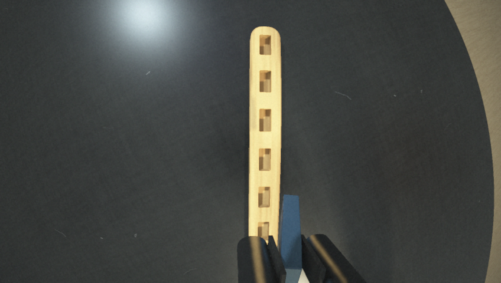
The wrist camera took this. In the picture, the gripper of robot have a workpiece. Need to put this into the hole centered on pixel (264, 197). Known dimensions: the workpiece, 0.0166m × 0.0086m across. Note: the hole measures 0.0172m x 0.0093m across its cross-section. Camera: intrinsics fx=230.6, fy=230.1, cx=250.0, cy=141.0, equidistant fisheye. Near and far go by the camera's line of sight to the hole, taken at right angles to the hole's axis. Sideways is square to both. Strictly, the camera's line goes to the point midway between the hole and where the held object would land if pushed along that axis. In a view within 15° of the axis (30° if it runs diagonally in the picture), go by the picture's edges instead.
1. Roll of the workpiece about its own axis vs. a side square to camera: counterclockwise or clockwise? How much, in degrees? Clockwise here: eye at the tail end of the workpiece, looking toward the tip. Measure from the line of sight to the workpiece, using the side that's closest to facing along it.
clockwise, 7°

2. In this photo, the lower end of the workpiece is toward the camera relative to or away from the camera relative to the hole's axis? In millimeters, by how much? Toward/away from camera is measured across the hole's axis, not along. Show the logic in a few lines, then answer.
Tip at [289, 206], hole at [264, 197]
Gap along the axis ≈ 46.4 mm
Pushed straight in, it lands at [275, 186]
Its miss has a component of 3.9 px toward the camera
Scale that way ≈ 1.22 px/mm
Offset = 3.9 / 1.22 = 3.2 mm
Answer: toward, 3.2 mm

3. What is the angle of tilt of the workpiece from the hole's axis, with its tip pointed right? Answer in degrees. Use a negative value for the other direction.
18

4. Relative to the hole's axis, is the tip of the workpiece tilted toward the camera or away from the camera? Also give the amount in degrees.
toward, 8°

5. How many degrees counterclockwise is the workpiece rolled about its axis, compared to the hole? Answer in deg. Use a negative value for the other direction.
-2
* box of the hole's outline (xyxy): [258, 186, 270, 207]
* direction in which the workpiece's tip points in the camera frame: [0.15, -0.33, 0.93]
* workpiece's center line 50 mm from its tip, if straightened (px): [318, 248]
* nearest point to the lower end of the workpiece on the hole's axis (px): [274, 220]
